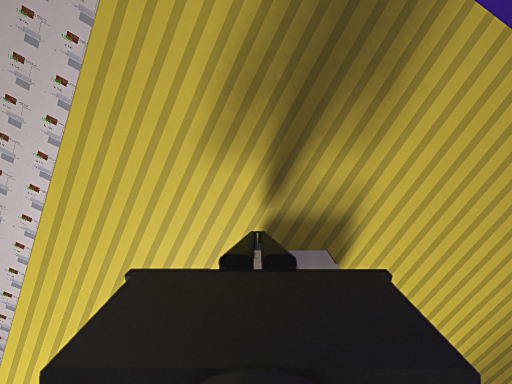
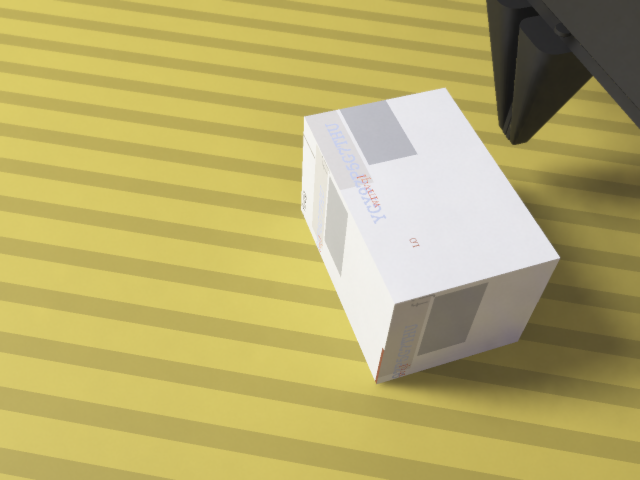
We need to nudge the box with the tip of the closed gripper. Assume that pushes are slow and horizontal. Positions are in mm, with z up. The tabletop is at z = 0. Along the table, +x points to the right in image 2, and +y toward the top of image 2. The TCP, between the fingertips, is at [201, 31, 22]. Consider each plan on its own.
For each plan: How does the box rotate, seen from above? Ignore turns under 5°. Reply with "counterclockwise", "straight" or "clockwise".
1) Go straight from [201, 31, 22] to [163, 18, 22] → counterclockwise
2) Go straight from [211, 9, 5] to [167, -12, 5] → straight
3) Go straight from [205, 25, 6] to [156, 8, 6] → counterclockwise
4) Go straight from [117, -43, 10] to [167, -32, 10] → counterclockwise
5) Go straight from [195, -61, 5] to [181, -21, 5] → counterclockwise
